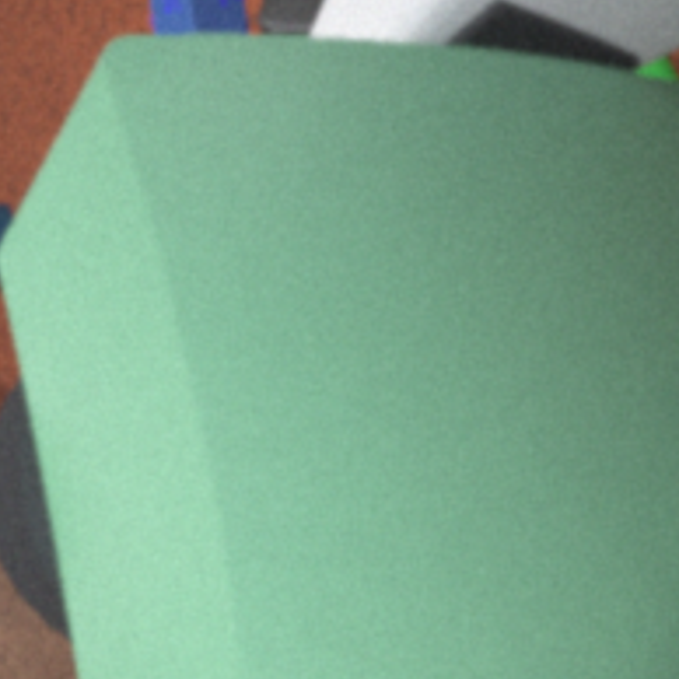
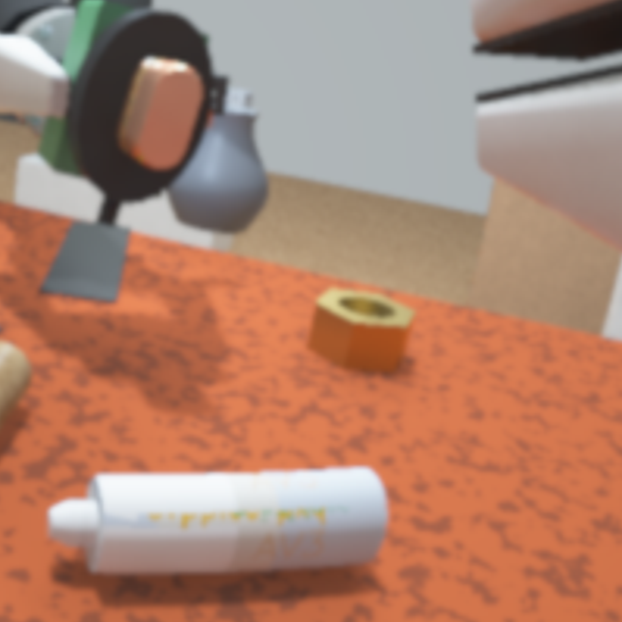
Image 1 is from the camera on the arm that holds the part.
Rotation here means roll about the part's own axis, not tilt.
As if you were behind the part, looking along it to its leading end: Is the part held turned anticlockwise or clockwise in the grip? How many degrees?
11° anticlockwise

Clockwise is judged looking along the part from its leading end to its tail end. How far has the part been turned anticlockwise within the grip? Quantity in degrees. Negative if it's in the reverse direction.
-11

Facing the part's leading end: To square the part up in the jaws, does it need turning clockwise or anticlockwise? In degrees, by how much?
11° anticlockwise

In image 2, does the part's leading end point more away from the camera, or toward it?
toward

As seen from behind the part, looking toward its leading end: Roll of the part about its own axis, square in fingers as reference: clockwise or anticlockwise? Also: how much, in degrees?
11° anticlockwise
